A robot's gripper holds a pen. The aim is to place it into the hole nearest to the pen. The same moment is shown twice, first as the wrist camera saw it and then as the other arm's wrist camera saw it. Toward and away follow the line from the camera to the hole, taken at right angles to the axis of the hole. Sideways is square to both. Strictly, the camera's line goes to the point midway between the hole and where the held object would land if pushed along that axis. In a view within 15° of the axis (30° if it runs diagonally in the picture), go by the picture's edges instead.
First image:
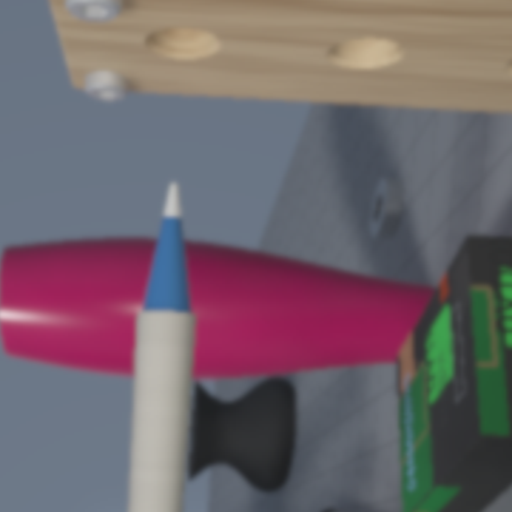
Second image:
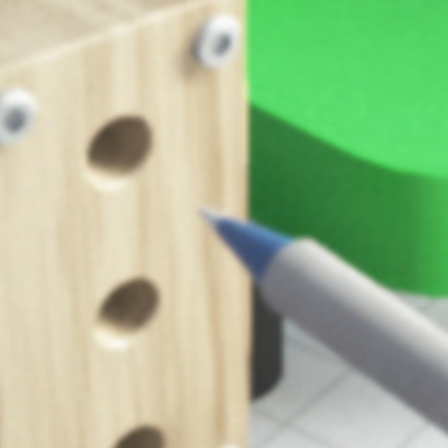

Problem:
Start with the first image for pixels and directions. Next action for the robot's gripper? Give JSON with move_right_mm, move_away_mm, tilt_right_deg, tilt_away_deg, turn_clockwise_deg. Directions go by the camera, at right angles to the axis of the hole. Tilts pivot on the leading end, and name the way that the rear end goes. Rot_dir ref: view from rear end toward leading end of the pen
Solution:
{"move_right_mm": 0.1, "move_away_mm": -0.1, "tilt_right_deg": 0, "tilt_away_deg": 0, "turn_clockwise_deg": 0}
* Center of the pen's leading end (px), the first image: (174, 184)
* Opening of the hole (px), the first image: (182, 43)
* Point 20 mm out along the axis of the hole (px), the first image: (172, 217)
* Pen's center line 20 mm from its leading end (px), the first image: (165, 342)
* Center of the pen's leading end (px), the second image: (200, 210)
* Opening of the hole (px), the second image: (119, 151)
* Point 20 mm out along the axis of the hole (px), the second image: (223, 226)
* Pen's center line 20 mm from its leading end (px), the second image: (314, 290)
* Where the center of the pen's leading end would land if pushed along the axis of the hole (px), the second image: (118, 151)
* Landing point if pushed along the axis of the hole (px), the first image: (182, 44)
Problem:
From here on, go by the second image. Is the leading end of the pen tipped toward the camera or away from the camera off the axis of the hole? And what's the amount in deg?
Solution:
0°
